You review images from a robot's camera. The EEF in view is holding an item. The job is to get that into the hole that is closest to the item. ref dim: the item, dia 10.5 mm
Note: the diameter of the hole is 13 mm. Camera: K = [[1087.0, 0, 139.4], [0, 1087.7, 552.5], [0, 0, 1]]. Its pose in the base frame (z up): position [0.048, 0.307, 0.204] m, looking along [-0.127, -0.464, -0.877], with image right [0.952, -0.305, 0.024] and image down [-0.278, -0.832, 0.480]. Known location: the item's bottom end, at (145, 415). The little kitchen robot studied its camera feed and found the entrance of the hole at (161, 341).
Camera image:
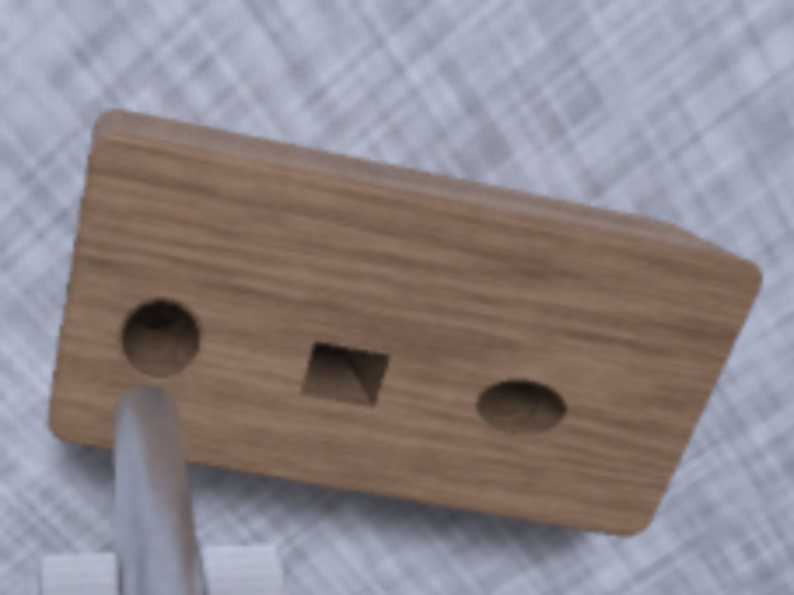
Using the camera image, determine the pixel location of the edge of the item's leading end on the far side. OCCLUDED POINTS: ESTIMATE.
(148, 444)

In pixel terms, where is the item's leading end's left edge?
(112, 419)

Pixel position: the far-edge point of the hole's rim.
(164, 379)

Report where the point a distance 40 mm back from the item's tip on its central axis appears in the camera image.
(159, 562)

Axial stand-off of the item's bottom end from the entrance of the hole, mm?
11.8 mm

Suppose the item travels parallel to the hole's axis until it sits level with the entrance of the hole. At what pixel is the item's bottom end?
(143, 389)

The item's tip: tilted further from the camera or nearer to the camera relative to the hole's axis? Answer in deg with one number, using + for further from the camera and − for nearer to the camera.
-6

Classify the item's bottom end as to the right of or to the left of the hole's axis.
Left

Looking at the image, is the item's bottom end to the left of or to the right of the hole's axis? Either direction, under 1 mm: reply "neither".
Left

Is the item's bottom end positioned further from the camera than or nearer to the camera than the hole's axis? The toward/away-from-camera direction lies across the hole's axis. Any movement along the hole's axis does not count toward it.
Further

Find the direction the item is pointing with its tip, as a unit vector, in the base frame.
[0.02, 0.11, -0.99]

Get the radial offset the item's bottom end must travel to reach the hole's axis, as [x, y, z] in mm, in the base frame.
[5.2, 7.0, 0.0]

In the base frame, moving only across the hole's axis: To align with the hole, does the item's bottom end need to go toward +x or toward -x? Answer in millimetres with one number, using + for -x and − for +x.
-5.2

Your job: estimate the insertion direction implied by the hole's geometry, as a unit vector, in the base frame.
[0.00, 0.00, -1.00]

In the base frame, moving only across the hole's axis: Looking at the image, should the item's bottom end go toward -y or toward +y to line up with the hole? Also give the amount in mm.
+y, 7.0 mm
